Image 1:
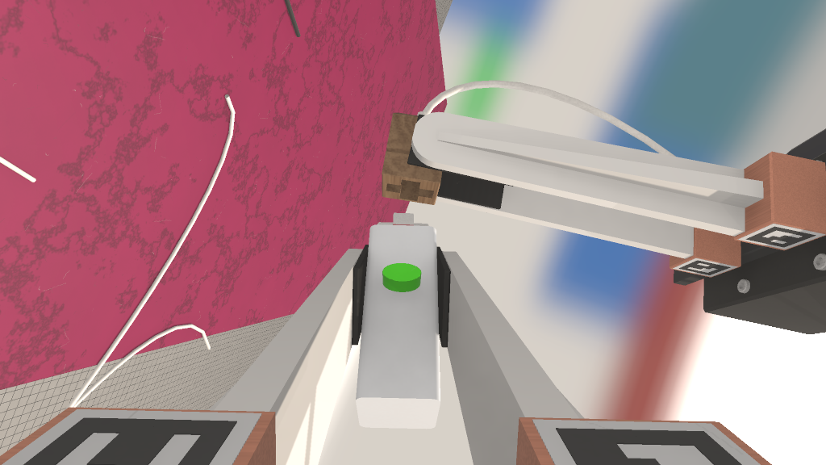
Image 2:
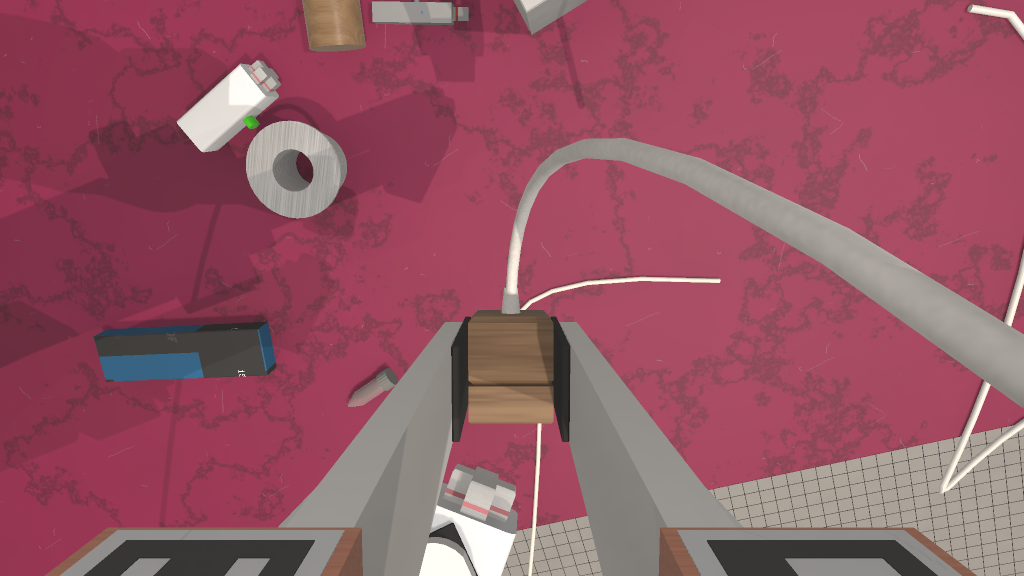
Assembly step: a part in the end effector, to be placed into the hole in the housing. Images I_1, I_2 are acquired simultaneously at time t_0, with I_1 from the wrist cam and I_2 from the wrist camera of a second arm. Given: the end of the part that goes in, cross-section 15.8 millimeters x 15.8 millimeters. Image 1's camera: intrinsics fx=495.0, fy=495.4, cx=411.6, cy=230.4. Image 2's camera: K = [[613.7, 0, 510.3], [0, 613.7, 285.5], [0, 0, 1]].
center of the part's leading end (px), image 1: (403, 228)
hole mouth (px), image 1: (409, 190)
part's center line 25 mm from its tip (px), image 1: (401, 297)
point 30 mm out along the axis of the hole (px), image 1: (395, 277)
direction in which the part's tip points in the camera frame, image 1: [0.01, -0.78, 0.63]
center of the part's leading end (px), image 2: (486, 477)
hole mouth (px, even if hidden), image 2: (510, 412)
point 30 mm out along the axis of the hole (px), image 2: (510, 535)
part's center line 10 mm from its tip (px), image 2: (471, 517)
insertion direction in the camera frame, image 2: [0.00, -1.00, -0.05]
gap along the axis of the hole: 15.7 mm
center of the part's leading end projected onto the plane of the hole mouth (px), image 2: (485, 412)
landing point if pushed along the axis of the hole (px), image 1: (410, 183)
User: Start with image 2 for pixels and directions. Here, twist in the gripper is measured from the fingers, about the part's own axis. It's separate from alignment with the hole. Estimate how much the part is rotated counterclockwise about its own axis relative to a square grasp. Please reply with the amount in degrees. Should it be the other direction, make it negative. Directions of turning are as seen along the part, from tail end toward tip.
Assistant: 0.0
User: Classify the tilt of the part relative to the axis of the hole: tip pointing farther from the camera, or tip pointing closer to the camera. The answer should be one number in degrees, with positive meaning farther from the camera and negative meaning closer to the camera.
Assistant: 6.2
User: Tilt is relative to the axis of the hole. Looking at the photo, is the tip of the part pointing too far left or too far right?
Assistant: It's pointing too far right.
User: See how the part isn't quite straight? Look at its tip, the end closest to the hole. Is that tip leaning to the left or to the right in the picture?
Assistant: Right
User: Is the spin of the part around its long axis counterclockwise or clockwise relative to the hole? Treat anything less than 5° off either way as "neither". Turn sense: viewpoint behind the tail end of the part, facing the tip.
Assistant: neither
